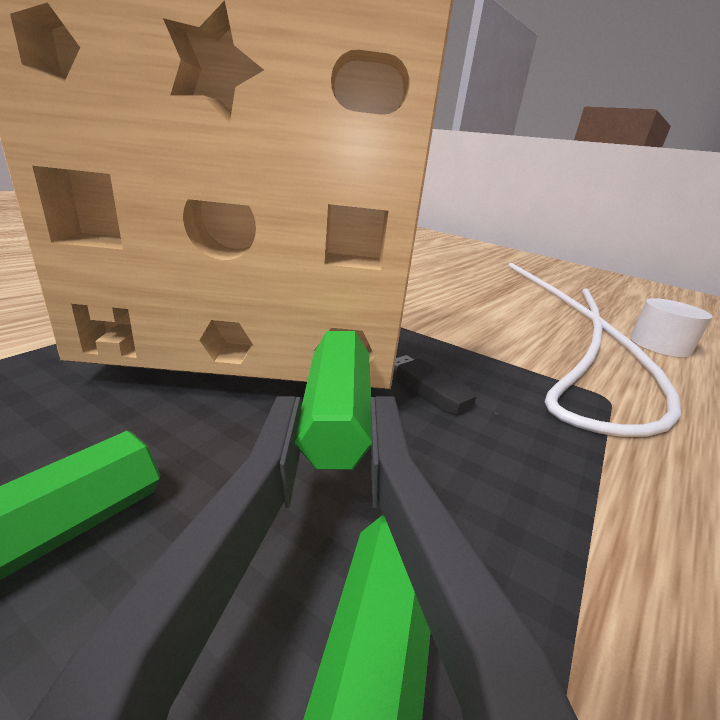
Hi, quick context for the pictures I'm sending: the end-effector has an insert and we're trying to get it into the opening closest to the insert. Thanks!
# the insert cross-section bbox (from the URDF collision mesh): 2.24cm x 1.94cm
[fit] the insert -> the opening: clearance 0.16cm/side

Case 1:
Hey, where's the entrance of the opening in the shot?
(344, 353)
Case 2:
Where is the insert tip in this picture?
(341, 352)
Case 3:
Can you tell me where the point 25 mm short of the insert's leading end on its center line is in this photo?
(338, 384)
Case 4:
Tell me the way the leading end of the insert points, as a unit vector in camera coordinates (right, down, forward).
[0.00, -0.47, 0.88]
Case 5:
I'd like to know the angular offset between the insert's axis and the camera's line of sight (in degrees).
27.0
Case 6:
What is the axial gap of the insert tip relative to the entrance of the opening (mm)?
7.1
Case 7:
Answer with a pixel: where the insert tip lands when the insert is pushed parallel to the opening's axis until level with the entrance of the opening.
(342, 344)
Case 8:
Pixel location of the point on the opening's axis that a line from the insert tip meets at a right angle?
(344, 361)
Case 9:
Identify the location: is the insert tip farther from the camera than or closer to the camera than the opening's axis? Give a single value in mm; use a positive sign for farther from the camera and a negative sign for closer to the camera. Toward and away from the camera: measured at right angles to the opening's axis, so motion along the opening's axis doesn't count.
-4.1
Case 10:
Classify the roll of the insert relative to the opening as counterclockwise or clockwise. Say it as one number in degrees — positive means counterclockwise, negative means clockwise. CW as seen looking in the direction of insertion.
5.8
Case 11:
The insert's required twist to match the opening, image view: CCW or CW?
CW
